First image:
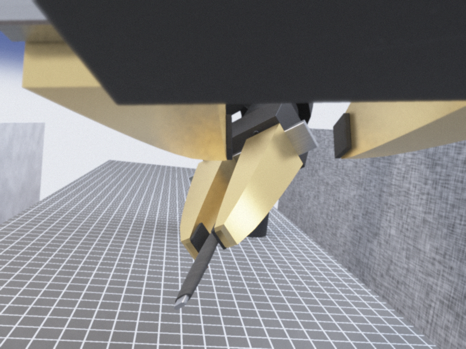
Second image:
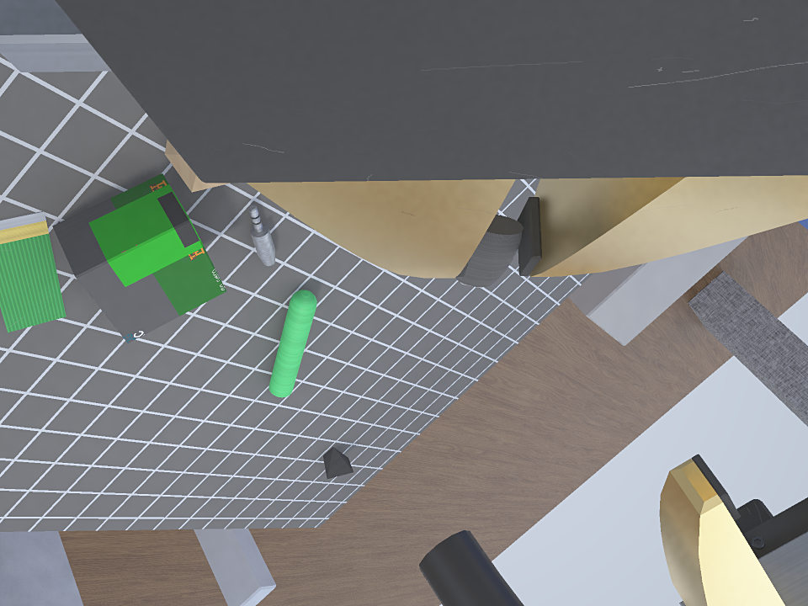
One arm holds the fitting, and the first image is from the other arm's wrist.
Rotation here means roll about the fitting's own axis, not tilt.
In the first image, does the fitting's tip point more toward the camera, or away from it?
toward
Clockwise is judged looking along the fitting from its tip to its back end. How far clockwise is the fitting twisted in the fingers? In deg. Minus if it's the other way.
-11
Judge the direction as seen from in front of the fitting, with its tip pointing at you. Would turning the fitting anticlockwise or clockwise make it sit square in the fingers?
clockwise
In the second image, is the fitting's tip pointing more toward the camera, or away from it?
away
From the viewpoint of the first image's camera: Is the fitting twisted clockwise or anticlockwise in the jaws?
anticlockwise
